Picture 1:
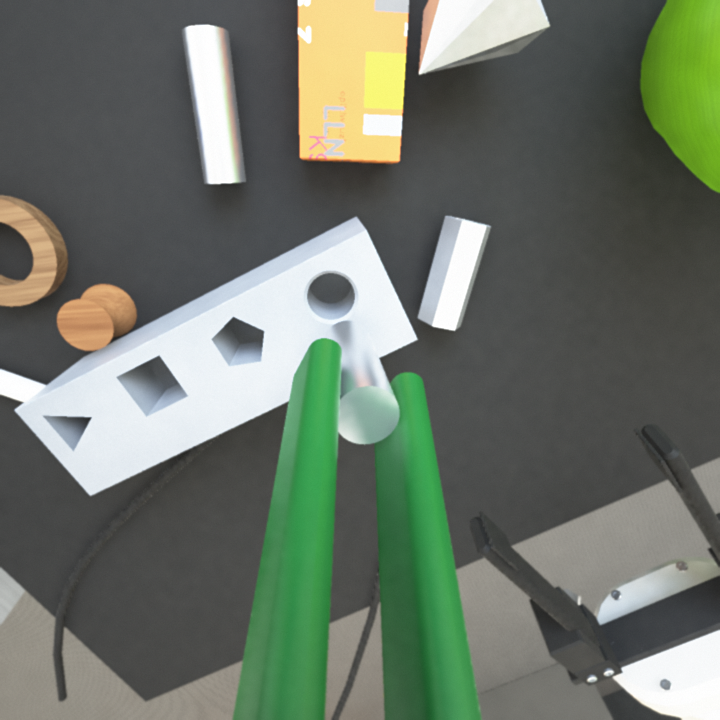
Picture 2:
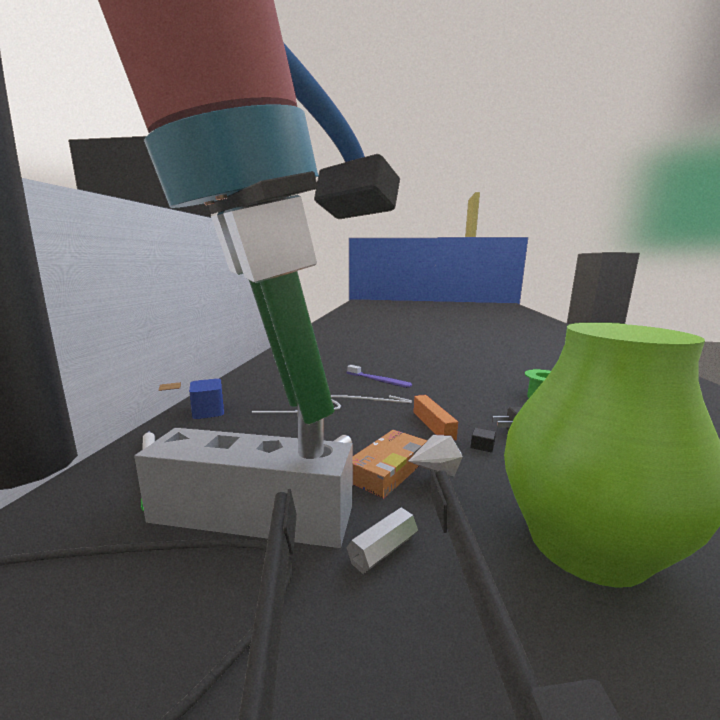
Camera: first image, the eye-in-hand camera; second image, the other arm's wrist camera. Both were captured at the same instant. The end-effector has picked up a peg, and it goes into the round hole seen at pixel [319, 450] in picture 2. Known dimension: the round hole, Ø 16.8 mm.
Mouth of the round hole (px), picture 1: (331, 297)
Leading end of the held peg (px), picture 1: (346, 342)
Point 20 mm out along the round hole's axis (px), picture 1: (332, 313)
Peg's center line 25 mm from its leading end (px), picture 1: (355, 372)
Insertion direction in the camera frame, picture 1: [-0.07, -0.37, 0.93]
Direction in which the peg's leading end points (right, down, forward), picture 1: [-0.12, -0.39, 0.91]
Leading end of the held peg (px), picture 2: (310, 452)
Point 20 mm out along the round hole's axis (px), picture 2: (318, 424)
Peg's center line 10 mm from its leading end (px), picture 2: (310, 438)
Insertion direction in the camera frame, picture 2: [-0.01, 0.96, 0.27]
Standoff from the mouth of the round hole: 7.0 mm
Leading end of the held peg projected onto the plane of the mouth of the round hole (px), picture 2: (311, 461)
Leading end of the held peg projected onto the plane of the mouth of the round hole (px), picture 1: (346, 336)
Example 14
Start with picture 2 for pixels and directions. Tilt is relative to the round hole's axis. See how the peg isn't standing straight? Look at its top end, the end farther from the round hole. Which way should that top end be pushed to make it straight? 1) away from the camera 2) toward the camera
1
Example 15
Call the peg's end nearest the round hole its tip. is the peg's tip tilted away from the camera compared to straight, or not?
yes
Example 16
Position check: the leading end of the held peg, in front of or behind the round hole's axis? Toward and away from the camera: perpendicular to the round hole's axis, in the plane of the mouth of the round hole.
In front
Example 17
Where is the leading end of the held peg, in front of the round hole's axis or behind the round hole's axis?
In front
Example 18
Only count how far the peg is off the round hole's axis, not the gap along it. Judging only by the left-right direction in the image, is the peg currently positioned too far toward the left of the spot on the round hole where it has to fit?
Yes
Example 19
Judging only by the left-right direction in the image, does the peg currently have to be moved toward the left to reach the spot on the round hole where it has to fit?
No
